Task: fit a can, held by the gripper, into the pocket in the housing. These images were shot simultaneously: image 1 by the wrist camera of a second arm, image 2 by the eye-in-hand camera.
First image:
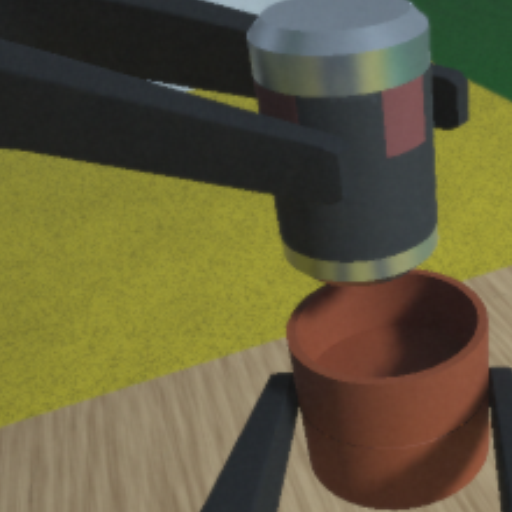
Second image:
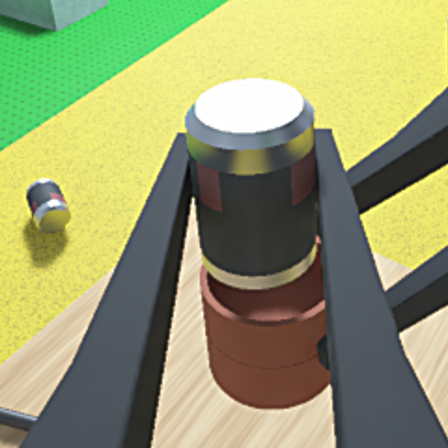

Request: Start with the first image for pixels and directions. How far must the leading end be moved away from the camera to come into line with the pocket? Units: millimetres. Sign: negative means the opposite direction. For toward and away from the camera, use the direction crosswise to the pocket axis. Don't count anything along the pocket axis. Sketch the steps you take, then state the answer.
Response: The first image: leading end at [362, 253], pocket at [387, 320]
The second image: leading end at [259, 255], pocket at [271, 271]
Let g be the gap along the axis, d the offset away from the first image's camera, and s the offset to the right in the first image
s ≈ -2.5 mm
In the first image it looks 9.7 mm out along the axis: 0.82 g + 0.57 d + 0.01 s = 9.7
In the second image it looks 3.0 mm out along the axis: 0.73 g - 0.42 d + 0.54 s = 3.0
Solving: g = 8.6 mm, d = 4.6 mm
So: -4.6
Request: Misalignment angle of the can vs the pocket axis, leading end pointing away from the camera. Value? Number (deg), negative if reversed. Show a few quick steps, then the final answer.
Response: Leading end at [362, 253]
30 mm back along its center line: [338, 33]
If it were straight, that would be at [336, 34]
The difference has a component of 0.6 px further from the camera
At about 2.48 px/mm, that's 0.6 / 2.48 = 0.2 mm
Its back end leans asin(0.2 / 30) = 0° that way
So: 0
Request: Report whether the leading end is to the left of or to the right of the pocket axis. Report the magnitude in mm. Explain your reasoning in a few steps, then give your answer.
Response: Leading end at [362, 253], pocket at [387, 320]
Gap along the axis ≈ 8.6 mm
Pushed straight in, it lands at [367, 304]
Its miss has a component of 17.3 px to the left
Scale that way ≈ 6.93 px/mm
Offset = 17.3 / 6.93 = 2.5 mm
So: Left, 2.5 mm
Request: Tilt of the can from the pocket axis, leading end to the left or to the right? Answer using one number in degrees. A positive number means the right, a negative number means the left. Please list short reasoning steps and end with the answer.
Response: Leading end at [362, 253]
30 mm back along its center line: [338, 33]
If it were straight, that would be at [336, 34]
The difference has a component of 1.8 px to the right
At about 8.43 px/mm, that's 1.8 / 8.43 = 0.2 mm
Its back end leans asin(0.2 / 30) = 0° that way
So: 0
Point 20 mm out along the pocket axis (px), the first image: [374, 192]
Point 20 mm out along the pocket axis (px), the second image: [267, 191]
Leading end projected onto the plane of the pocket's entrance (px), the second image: [261, 289]
